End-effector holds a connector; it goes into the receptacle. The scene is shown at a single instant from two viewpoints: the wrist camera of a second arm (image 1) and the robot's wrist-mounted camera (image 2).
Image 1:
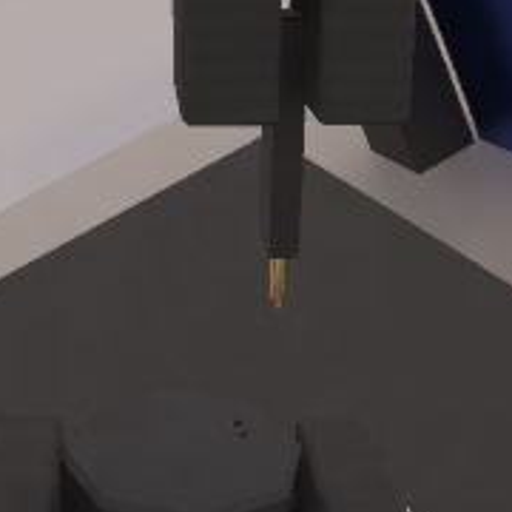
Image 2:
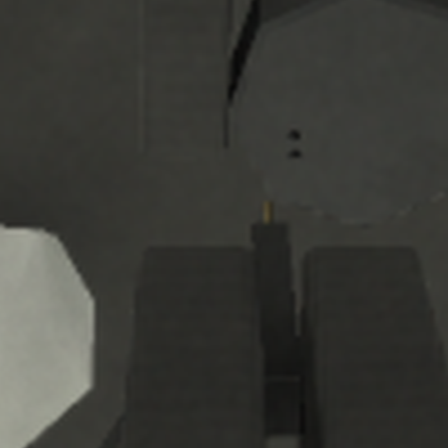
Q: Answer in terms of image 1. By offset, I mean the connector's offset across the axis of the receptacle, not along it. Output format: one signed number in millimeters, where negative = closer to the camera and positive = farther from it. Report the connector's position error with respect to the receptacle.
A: -0.9

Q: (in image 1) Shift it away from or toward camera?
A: Away

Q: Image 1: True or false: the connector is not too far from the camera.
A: True

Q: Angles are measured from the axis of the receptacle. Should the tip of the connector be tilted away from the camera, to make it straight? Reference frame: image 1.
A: No

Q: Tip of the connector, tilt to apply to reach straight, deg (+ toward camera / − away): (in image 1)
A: 3.4°

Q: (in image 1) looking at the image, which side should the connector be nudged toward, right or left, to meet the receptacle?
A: left
